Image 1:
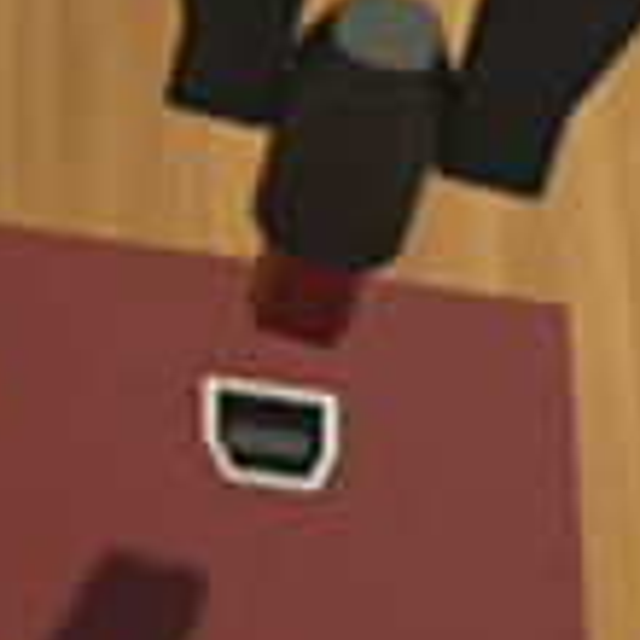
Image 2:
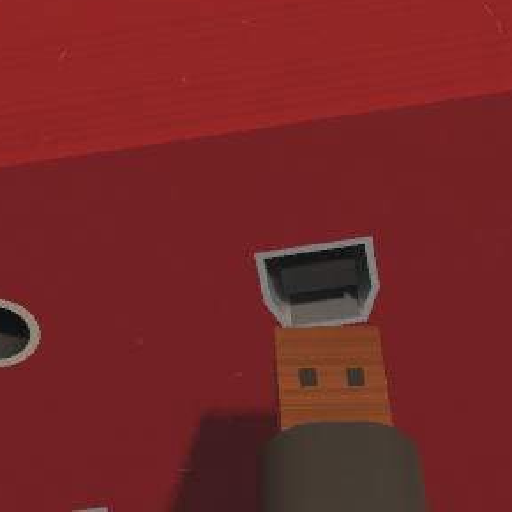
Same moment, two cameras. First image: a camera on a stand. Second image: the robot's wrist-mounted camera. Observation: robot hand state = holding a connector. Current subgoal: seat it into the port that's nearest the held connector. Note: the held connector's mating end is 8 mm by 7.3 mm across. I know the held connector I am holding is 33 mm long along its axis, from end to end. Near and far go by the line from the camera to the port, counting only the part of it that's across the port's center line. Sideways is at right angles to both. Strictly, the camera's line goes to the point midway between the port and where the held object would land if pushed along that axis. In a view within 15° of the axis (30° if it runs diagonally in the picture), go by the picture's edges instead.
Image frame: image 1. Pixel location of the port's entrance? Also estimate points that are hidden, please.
(270, 435)

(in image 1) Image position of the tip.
(299, 307)

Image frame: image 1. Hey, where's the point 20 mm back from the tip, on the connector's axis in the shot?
(352, 141)

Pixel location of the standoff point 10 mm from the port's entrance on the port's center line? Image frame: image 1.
(295, 357)

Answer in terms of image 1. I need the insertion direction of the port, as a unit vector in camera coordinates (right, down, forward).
[-0.05, 0.71, 0.70]

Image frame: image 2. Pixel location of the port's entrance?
(320, 286)

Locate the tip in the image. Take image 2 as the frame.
(324, 358)

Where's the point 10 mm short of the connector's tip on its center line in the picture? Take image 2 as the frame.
(334, 456)

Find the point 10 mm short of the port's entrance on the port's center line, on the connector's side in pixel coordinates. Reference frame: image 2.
(329, 369)

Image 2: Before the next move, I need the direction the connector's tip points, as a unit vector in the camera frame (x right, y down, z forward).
[-0.04, -0.52, 0.86]

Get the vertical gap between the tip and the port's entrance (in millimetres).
12.1

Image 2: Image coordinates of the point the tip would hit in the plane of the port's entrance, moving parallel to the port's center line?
(313, 257)

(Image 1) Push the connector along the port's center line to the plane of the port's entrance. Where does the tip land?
(269, 401)

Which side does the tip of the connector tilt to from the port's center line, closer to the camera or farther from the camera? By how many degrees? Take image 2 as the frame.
0 degrees

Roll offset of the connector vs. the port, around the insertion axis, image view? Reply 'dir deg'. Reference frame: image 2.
cw 10

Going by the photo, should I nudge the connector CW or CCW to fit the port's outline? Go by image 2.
Nudge it 10° CCW.

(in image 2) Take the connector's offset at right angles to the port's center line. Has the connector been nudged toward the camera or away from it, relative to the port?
Toward it

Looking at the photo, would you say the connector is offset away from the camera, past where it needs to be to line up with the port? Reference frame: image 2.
No
